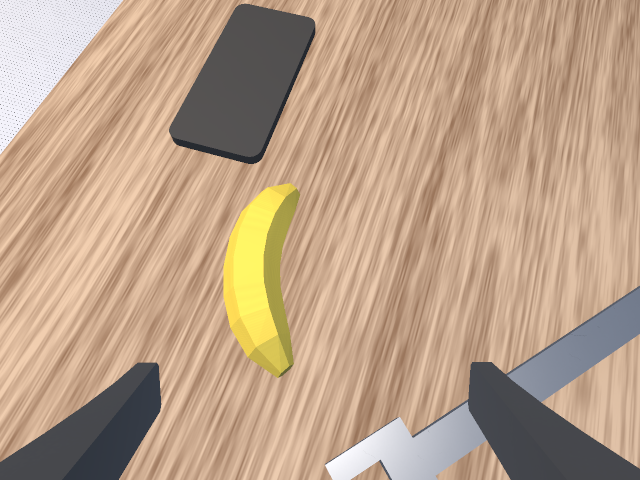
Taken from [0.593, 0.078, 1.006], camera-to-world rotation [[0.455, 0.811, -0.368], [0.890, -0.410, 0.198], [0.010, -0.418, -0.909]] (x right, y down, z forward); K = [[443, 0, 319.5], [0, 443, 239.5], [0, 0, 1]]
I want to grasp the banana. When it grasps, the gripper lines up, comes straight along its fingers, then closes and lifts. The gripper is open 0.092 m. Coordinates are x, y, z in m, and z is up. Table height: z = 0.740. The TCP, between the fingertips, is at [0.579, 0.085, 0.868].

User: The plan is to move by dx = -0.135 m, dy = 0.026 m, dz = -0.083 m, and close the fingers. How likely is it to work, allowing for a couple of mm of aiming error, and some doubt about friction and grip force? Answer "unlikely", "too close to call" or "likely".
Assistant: unlikely

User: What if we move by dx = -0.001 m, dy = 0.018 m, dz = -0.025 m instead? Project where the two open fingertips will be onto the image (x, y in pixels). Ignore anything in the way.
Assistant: [230, 367] and [487, 366]

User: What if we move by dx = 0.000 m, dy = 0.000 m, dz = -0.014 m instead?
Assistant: [173, 390] and [455, 389]

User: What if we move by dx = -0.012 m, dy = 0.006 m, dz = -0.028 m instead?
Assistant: [189, 355] and [440, 354]
